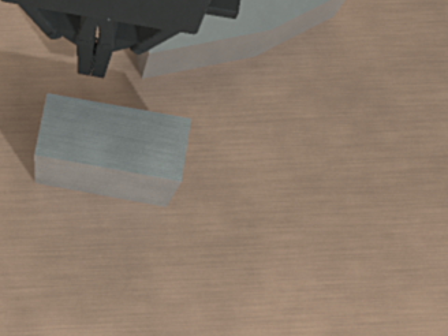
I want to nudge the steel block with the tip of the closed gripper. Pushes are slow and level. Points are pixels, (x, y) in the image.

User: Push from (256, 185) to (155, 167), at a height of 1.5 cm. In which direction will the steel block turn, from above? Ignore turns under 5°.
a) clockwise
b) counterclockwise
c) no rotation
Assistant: c
